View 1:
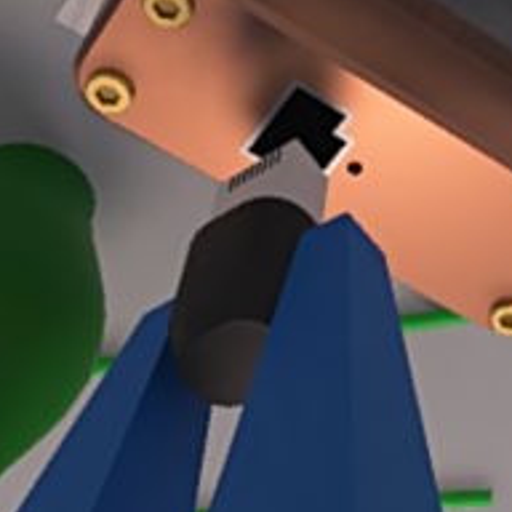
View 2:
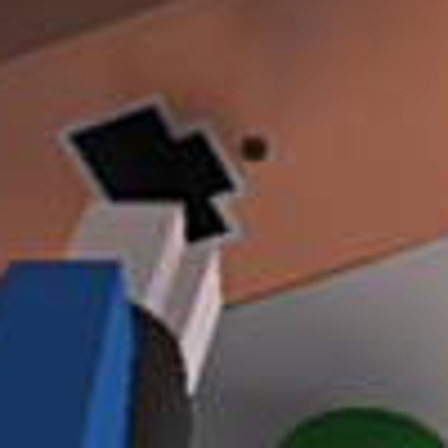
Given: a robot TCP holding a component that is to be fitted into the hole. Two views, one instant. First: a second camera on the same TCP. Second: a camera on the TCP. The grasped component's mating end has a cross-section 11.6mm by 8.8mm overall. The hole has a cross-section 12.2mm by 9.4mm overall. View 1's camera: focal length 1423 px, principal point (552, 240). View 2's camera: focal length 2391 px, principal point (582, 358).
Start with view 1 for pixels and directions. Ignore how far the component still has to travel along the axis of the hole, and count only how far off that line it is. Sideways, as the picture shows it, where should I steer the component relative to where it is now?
Further right
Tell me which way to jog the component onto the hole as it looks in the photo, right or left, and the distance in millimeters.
Right, 1 millimeter
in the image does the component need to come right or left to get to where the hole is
right
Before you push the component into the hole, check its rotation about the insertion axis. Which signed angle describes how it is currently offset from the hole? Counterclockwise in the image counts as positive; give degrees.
-21.6°
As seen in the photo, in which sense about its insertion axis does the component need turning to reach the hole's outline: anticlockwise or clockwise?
anticlockwise
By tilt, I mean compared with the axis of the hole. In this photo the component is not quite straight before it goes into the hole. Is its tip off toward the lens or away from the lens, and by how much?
Away from the lens, 5.9°
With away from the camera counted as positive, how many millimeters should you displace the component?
-2 mm
